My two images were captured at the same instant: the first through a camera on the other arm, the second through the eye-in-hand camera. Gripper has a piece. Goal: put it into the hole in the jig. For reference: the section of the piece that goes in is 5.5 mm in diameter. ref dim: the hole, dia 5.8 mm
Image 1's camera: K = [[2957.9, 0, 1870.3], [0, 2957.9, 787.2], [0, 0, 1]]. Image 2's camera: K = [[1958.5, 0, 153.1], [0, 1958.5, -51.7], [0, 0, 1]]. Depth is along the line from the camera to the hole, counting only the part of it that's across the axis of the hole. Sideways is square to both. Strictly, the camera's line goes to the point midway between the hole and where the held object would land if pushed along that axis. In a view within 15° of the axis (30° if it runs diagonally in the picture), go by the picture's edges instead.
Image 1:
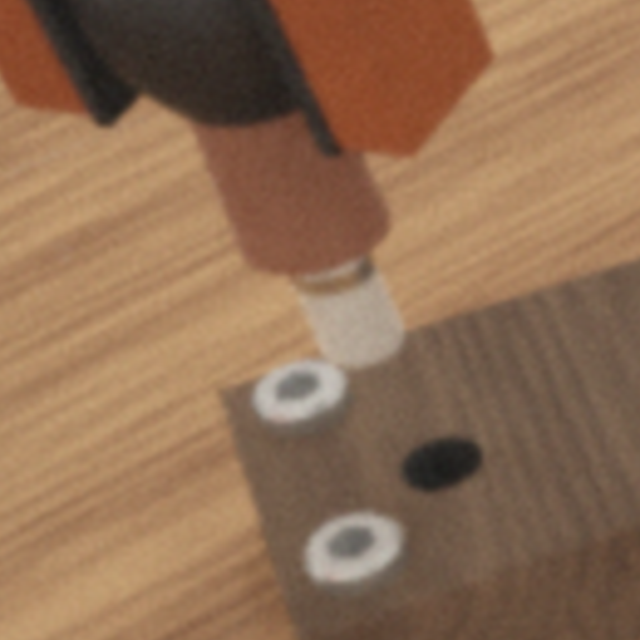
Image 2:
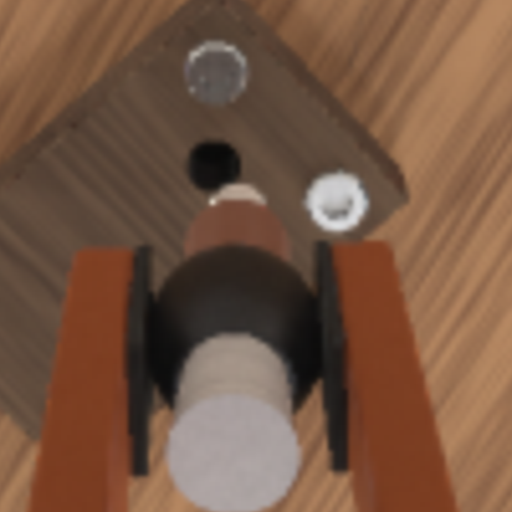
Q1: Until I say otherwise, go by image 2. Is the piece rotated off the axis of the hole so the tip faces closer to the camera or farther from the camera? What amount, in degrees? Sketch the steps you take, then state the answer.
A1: If it were straight, the piece would be seen about 20° from end-on
It's seen about 22° from end-on
Its back end leans 22 - 20 = 2° farther from the camera, so its tip points closer to the camera
Answer: 2 degrees closer
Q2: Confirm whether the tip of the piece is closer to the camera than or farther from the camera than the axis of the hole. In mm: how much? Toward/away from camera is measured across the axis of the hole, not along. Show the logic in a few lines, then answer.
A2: Image 2: tip at [237, 208], hole at [213, 166]
Image 1: tip at [364, 342], hole at [441, 463]
Let g be the gap along the axis, d the offset away from image 2's camera, and s the offset to the right in image 2
s ≈ 2.4 mm
In image 2 it looks 4.2 mm out along the axis: 0.32 g + 0.95 d - 0.02 s = 4.2
In image 1 it looks 9.5 mm out along the axis: 0.78 g + 0.45 d + 0.43 s = 9.5
Solving: g = 10.3 mm, d = 1.0 mm
Answer: 1.0 mm farther
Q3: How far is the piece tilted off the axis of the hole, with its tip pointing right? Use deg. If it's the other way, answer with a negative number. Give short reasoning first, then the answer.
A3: Tip at [237, 208]
30 mm back along its center line: [235, 342]
If it were straight, that would be at [243, 332]
The difference has a component of 8.2 px left
At about 11.96 px/mm, that's 8.2 / 11.96 = 0.7 mm
Its back end leans asin(0.7 / 30) = 1° that way, so its tip points right
Answer: 1
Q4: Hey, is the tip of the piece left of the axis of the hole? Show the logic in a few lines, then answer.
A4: Tip at [237, 208], hole at [213, 166]
Gap along the axis ≈ 10.3 mm
Pushed straight in, it lands at [236, 174]
Its miss has a component of 22.7 px right
Scale that way ≈ 9.65 px/mm
Offset = 22.7 / 9.65 = 2.4 mm
Answer: no
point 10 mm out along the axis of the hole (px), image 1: [390, 359]
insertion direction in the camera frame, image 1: [-0.01, 0.65, 0.76]
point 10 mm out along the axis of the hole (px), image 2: [213, 199]
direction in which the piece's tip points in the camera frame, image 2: [0.05, -0.24, 0.97]
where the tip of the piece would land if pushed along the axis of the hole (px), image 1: [418, 450]
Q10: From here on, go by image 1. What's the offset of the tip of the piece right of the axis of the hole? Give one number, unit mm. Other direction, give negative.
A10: -1.1
